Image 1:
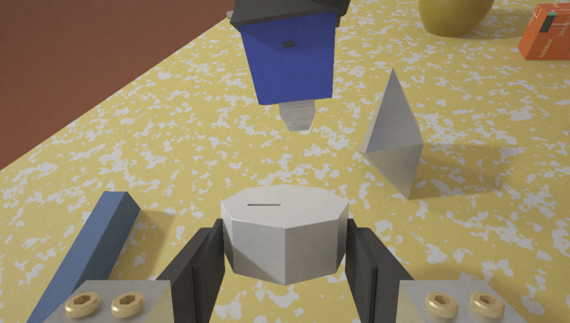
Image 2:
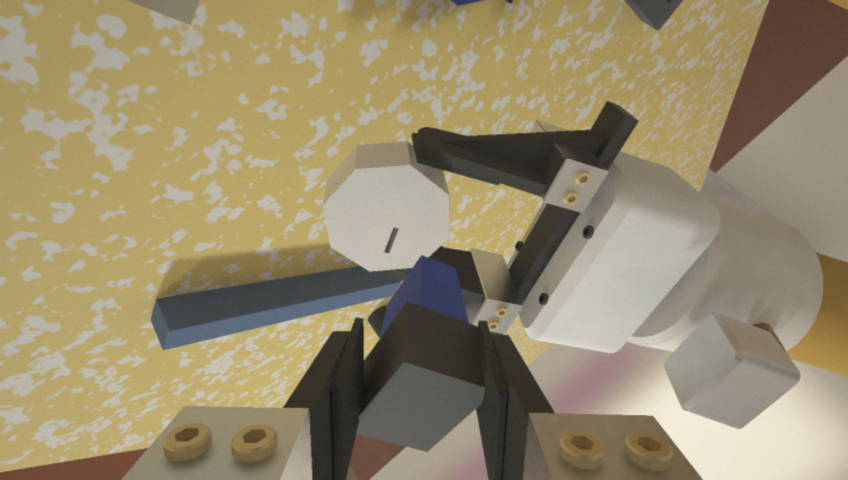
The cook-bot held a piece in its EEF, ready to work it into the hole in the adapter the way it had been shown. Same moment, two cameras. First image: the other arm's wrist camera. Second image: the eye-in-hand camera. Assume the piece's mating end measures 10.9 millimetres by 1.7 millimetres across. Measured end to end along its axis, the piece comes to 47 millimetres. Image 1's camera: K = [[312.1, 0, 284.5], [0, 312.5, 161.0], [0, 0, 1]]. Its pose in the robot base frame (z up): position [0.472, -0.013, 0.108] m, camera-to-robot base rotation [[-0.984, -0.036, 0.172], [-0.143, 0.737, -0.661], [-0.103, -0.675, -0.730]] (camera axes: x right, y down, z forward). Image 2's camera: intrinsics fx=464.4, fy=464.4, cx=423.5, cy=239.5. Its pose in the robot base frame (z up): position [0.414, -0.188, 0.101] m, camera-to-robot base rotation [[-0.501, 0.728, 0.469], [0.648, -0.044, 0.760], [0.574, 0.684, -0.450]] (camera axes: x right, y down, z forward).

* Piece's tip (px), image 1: [299, 130]
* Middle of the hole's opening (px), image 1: [264, 204]
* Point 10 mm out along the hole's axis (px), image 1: [263, 176]
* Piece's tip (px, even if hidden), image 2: [420, 264]
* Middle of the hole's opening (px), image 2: [391, 240]
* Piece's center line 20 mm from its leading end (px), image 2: [419, 316]
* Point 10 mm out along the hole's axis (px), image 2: [392, 258]
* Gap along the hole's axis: 25.9 mm
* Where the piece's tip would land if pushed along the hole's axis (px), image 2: [414, 217]
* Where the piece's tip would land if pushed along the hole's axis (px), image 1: [298, 209]

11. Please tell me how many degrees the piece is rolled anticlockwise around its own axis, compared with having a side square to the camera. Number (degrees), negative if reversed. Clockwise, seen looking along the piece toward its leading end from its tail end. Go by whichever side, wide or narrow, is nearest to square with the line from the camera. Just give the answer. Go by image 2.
-26

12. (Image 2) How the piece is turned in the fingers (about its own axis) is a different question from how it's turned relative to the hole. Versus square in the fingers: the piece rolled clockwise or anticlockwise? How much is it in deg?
26 degrees clockwise

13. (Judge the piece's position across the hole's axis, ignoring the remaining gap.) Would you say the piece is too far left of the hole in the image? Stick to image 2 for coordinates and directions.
No

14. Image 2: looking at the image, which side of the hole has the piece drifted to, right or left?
right

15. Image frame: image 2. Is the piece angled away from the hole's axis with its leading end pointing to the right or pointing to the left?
Right

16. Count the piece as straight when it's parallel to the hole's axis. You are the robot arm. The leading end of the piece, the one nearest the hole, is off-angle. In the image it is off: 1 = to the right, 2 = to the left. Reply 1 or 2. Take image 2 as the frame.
1

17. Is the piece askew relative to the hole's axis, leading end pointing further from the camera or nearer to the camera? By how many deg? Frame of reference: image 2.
4 degrees nearer

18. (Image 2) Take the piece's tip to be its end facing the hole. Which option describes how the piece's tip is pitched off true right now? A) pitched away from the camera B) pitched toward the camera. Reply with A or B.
B

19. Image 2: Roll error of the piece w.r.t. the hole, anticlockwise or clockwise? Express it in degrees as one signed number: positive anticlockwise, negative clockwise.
-7

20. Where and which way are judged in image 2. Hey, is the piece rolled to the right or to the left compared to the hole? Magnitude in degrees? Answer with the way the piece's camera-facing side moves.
7 degrees right

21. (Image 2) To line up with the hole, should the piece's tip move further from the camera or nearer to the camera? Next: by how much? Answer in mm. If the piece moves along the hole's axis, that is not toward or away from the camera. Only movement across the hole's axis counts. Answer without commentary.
9.0 mm further
